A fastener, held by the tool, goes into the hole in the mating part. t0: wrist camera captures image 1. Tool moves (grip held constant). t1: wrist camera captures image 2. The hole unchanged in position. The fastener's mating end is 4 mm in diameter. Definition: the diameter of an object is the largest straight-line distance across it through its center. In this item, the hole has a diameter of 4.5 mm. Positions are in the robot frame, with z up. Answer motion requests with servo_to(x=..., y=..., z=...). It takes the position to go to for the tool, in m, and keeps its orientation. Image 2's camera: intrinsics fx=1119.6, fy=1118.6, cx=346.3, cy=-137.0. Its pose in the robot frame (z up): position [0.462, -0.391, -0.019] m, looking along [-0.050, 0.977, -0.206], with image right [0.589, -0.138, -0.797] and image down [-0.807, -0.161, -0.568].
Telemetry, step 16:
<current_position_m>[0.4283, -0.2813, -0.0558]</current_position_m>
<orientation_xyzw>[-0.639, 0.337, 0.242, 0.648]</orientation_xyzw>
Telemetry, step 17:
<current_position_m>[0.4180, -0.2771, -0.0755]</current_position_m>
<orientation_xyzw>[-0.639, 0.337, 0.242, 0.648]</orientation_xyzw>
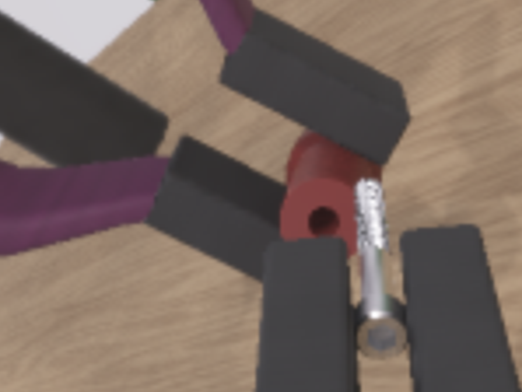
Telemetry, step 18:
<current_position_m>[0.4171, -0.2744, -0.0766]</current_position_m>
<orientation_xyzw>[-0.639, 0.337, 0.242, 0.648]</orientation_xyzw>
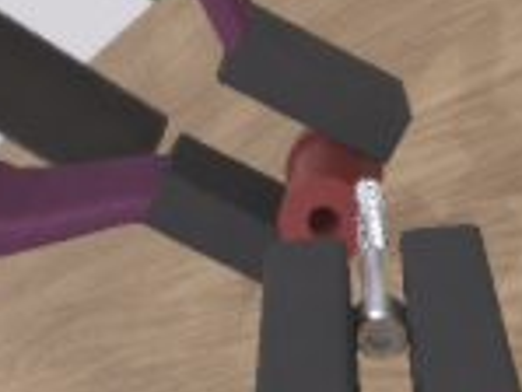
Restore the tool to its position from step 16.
servo_to(x=0.4283, y=-0.2813, z=-0.0558)
